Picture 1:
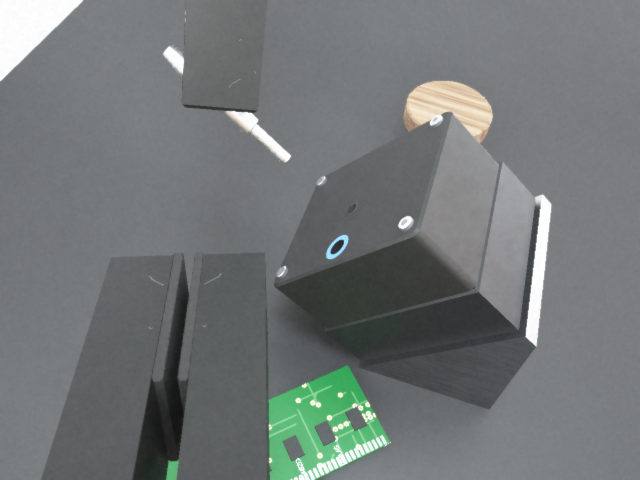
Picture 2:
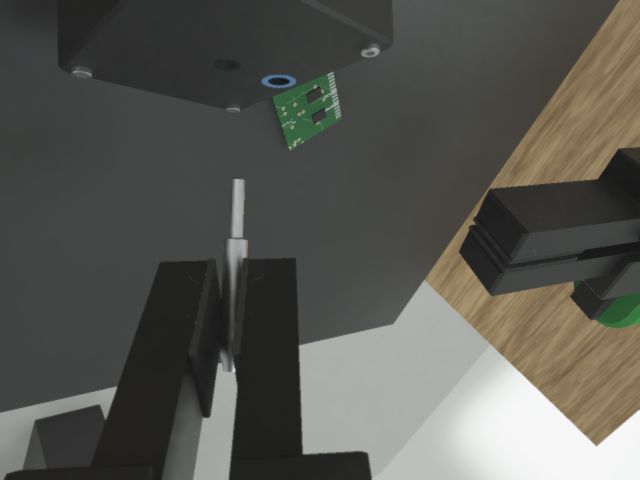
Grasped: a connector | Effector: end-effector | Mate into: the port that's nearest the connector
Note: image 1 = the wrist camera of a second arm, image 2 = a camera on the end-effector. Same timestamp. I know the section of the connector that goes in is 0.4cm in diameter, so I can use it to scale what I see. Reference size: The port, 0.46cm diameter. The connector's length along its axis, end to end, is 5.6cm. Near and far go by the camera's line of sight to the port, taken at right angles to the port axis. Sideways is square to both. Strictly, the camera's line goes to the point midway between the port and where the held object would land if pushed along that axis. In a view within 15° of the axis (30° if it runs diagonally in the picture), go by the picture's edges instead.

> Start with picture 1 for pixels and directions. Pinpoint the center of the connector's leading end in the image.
[287, 160]
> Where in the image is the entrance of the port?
[351, 208]
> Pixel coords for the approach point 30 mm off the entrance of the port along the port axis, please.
[296, 158]
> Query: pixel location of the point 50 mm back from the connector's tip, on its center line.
[180, 61]
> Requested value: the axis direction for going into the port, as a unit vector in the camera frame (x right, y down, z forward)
[0.70, 0.61, 0.39]
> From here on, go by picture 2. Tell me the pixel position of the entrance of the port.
[227, 65]
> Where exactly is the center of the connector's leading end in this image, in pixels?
[238, 178]
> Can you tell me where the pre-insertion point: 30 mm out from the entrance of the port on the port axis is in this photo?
[229, 168]
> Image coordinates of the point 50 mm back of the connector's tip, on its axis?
[231, 350]
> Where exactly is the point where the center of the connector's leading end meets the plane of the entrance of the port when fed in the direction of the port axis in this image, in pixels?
[235, 68]
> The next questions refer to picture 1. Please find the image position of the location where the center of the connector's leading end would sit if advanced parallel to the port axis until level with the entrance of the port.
[348, 215]
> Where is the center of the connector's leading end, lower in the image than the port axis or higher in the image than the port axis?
Lower
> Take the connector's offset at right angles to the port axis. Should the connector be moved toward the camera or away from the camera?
away from the camera
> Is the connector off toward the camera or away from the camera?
toward the camera
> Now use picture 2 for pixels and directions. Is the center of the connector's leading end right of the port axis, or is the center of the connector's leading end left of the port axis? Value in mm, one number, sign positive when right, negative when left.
2.4
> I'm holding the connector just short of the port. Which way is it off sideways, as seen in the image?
Right.
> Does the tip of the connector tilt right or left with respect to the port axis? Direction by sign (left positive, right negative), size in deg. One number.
-3
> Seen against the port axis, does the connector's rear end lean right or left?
Left
